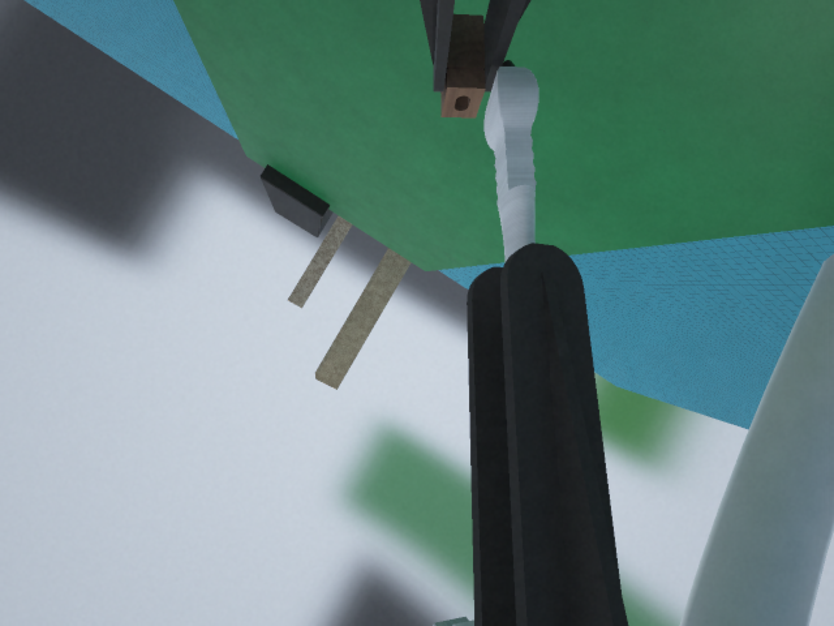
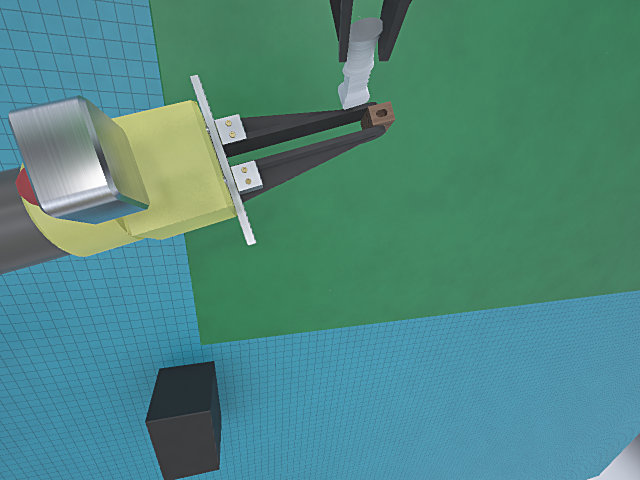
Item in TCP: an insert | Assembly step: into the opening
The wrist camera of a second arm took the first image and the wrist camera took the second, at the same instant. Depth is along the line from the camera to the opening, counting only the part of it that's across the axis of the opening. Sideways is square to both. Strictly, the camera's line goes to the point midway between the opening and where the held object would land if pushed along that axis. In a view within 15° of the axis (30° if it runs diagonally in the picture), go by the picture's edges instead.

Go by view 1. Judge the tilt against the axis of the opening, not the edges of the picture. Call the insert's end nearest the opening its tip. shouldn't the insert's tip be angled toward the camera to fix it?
yes
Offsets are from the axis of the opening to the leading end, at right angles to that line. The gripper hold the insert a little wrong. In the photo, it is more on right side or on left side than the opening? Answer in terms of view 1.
Right side
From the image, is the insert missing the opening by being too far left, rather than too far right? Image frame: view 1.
No
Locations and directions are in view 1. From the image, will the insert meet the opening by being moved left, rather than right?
Yes
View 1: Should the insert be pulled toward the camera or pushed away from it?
pushed
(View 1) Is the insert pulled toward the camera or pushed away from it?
pulled
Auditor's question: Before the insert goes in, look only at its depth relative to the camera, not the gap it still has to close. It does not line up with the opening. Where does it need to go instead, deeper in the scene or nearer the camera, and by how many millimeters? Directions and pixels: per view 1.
Deeper in the scene, 16.8 mm
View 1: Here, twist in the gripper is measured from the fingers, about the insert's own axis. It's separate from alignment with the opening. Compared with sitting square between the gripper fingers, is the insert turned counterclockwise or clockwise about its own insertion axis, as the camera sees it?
Counterclockwise
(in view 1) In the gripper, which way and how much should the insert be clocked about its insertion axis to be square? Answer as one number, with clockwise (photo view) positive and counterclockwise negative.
16°
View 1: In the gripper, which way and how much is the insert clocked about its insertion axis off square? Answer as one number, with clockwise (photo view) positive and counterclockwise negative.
-16°
